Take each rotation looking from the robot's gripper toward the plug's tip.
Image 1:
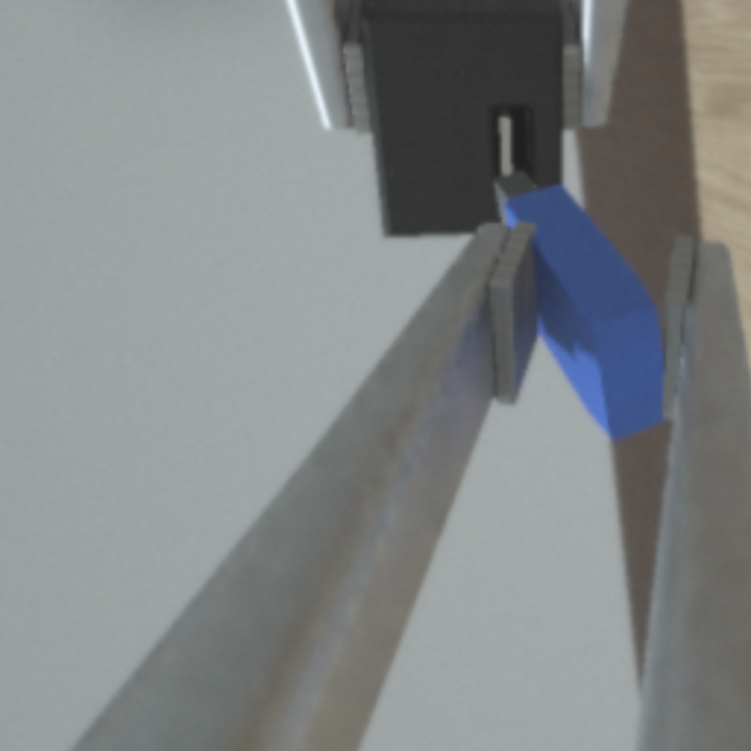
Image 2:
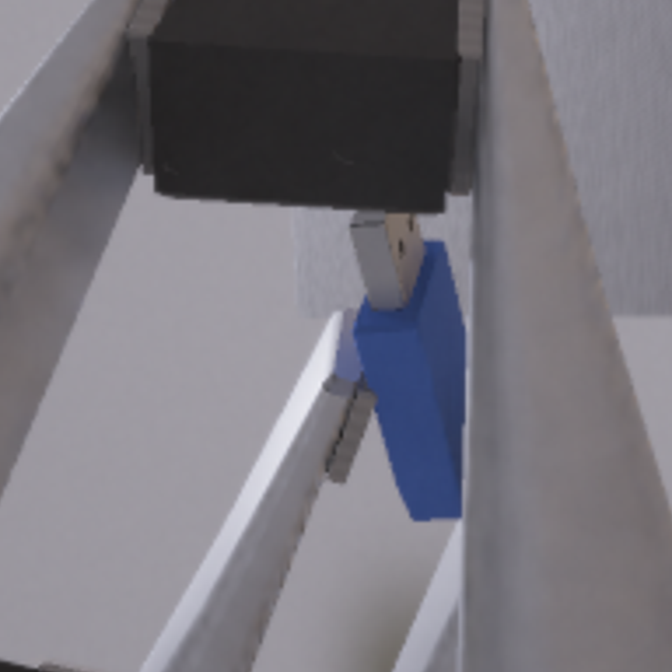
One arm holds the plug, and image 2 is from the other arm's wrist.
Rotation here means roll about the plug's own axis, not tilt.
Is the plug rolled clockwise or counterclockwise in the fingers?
Counterclockwise
